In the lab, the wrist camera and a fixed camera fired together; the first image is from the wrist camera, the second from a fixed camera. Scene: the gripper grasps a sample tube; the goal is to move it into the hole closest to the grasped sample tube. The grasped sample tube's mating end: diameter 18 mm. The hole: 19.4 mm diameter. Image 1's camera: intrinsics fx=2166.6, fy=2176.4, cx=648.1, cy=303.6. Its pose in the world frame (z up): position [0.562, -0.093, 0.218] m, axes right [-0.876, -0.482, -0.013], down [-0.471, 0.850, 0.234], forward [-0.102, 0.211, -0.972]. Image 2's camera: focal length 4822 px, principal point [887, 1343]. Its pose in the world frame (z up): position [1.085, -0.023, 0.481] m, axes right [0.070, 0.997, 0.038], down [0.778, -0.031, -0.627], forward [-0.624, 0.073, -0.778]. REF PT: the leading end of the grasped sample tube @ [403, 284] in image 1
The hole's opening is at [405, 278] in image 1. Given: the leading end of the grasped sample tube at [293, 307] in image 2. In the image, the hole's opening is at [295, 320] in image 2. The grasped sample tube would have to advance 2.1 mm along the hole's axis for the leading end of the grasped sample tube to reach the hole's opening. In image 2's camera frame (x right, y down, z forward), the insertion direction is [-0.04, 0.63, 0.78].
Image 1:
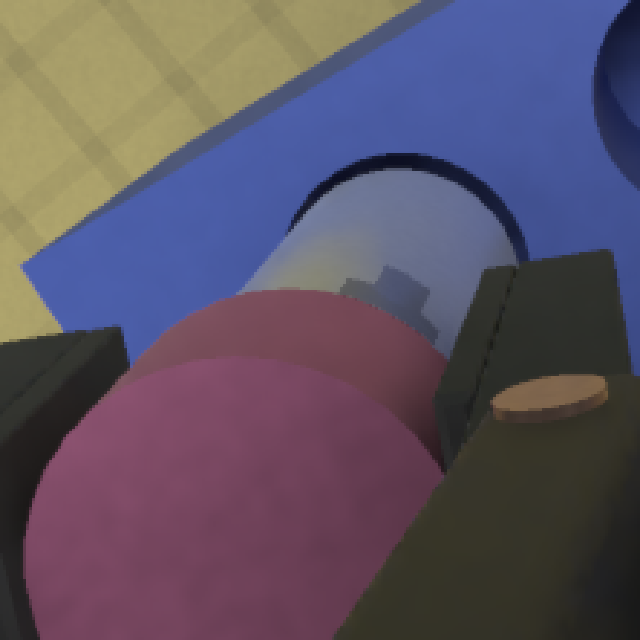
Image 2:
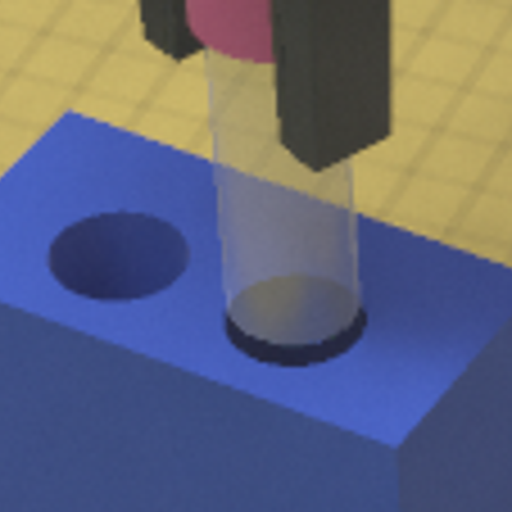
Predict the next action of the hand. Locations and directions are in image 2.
It's lined up and straight, so push it straight in.
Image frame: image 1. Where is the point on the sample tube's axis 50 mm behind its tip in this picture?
[289, 496]
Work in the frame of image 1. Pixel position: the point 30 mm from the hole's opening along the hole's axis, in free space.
[348, 383]
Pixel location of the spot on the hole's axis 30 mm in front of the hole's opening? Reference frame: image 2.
[281, 138]
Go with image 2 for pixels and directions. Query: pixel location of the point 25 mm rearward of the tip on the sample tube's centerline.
[282, 156]
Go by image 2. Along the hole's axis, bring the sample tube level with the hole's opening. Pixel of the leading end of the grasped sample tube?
[294, 320]
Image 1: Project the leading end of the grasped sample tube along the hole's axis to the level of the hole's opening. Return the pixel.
[406, 278]
